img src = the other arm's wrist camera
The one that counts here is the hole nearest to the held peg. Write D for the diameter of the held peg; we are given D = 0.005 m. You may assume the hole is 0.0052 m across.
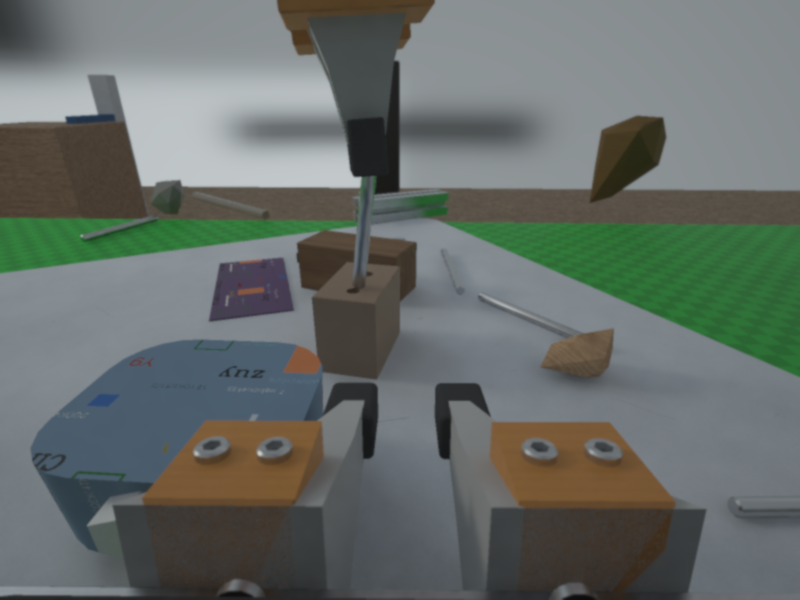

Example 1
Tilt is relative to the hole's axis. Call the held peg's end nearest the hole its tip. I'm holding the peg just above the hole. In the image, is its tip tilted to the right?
No

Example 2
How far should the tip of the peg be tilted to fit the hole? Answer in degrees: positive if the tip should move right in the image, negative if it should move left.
+7°

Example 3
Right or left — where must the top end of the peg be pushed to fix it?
It must be pushed to the left.

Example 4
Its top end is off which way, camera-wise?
Toward the camera.

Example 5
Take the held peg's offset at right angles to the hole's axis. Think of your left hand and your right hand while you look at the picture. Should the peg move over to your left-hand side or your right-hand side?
It should move over to the left-hand side.

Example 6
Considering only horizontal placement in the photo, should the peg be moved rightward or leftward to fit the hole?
It should be moved leftward.

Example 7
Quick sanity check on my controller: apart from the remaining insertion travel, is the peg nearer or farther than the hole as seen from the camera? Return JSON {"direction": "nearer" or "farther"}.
{"direction": "farther"}

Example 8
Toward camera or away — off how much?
3.0 mm away from the camera.

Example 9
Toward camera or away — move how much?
3.0 mm toward the camera.
